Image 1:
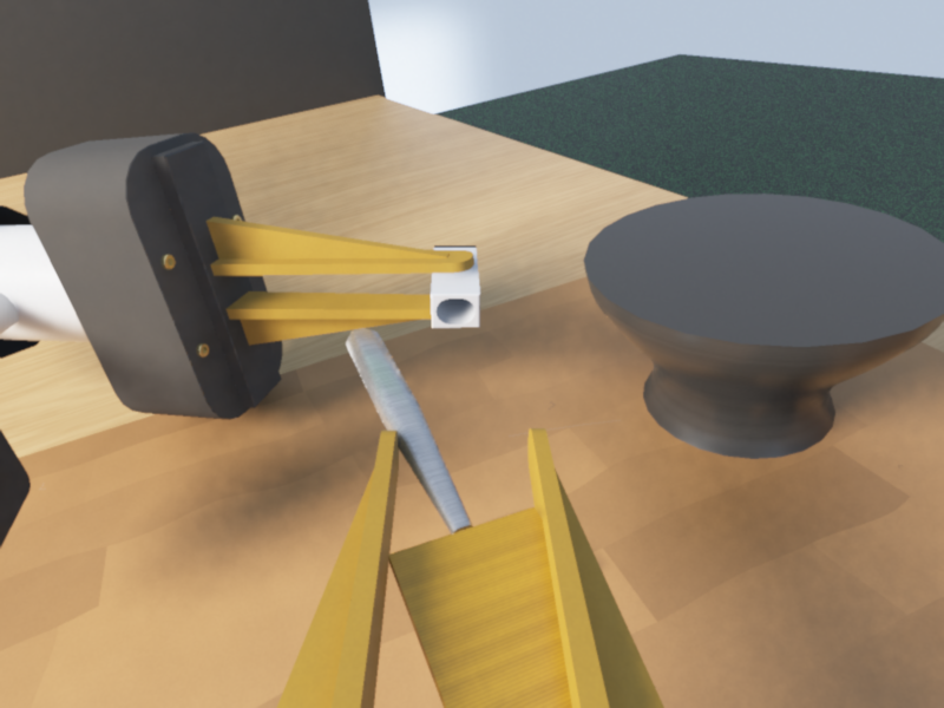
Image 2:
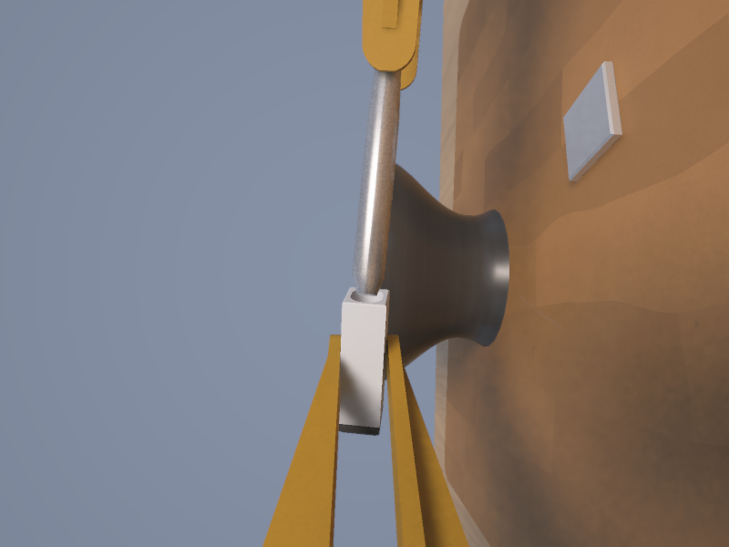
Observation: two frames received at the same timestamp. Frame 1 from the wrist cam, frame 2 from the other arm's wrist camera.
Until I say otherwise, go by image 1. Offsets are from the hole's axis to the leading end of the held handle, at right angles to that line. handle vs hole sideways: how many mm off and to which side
27.2 mm, left
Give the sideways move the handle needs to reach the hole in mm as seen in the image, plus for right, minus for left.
+27.2 mm
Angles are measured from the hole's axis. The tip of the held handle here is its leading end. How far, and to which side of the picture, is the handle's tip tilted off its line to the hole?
21° to the left
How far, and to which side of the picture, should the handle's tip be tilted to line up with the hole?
21° to the right
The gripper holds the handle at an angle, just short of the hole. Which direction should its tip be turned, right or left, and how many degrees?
Right, 21 degrees
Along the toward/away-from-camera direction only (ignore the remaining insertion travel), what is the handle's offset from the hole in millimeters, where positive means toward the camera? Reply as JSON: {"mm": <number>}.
{"mm": -6.8}
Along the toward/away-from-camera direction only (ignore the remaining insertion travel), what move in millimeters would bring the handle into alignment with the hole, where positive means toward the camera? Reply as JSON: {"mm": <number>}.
{"mm": 6.8}
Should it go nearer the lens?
Yes
